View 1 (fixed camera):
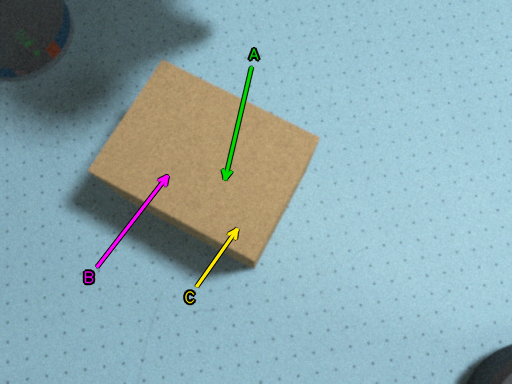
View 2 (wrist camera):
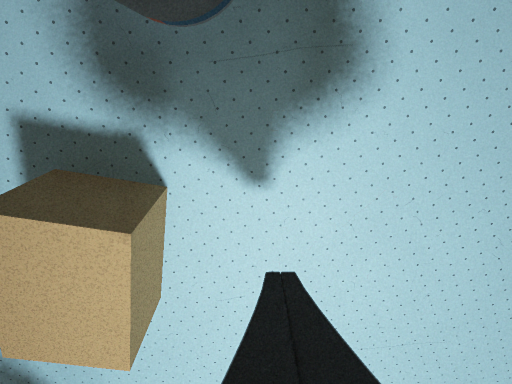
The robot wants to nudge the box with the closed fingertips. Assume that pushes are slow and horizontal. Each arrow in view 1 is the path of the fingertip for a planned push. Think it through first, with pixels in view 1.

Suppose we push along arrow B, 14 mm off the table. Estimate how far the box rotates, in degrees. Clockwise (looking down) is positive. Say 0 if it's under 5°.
Center of mass: (211, 171)
Path: (97, 266) to (167, 176)
Looking along the push, its line passes 20 mm left of the center of mass.
Pushing on the left turns it clockwise.
Answer: 25
